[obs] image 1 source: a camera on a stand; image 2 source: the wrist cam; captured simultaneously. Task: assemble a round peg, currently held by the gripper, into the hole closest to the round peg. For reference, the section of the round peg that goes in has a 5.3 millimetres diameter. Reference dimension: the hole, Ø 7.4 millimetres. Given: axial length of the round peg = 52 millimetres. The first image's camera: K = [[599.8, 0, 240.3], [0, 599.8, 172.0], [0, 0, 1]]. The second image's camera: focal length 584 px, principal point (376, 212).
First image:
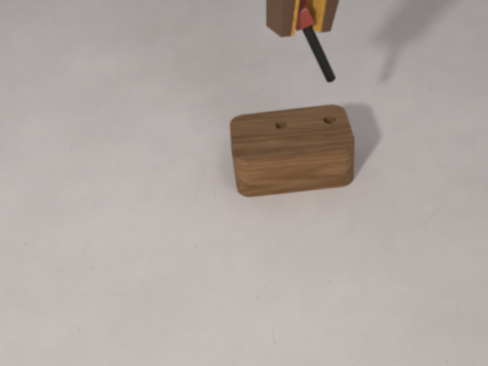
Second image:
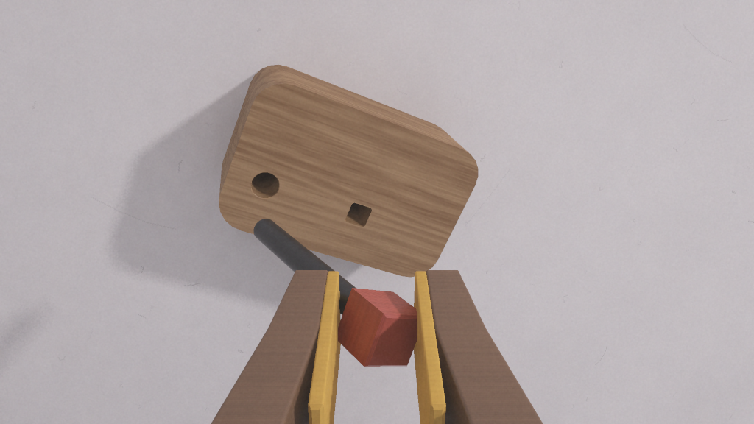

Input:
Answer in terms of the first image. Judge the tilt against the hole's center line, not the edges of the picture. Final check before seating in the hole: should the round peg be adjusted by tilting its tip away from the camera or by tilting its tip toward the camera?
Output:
It should be adjusted by tilting its tip 13.0° toward the camera.

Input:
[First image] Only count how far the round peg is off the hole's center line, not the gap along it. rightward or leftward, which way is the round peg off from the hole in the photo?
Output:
rightward

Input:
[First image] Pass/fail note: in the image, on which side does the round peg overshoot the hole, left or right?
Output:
Right

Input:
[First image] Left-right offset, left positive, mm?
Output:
-0.8 mm

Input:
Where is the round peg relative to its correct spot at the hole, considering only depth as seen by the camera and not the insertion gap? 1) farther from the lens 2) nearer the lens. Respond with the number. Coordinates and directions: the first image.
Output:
1

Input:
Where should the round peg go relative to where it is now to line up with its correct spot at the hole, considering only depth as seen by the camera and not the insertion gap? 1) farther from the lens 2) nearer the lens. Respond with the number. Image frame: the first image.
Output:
2

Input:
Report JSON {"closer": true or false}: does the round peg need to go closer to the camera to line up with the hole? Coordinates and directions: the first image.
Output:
{"closer": true}

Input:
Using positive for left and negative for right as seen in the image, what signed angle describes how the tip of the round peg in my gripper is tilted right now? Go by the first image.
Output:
-17.9°

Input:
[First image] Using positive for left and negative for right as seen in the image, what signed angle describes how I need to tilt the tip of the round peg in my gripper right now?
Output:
17.9°
